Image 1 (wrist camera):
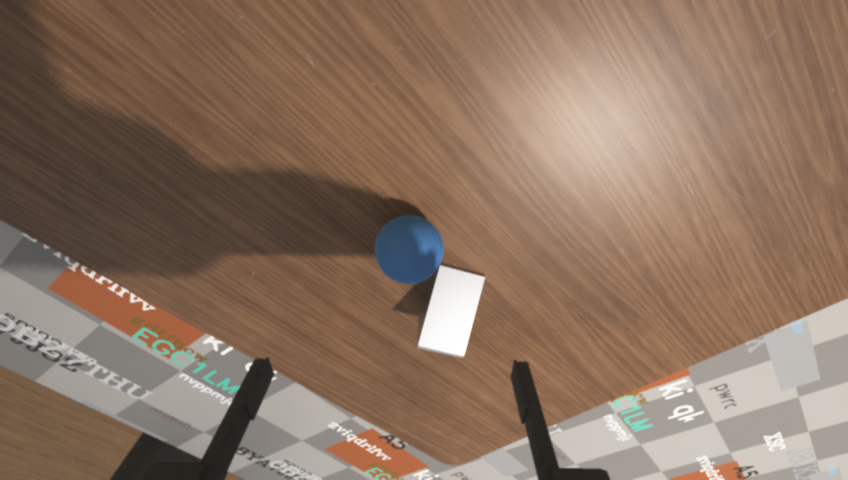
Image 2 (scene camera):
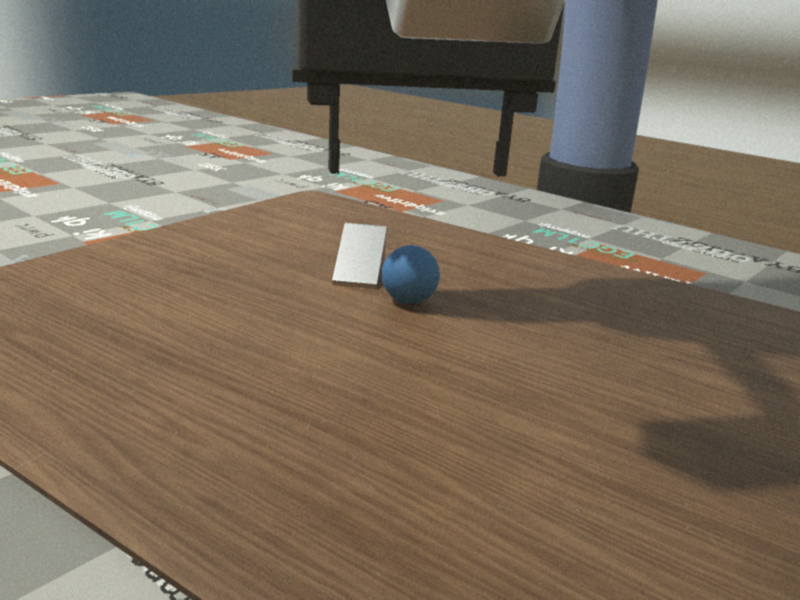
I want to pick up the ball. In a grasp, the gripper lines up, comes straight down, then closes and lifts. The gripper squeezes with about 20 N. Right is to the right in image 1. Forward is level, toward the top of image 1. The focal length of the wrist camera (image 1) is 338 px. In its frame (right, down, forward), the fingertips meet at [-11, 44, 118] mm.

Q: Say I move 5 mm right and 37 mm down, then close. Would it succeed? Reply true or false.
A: false

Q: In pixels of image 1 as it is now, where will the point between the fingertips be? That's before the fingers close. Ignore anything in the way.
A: [411, 295]
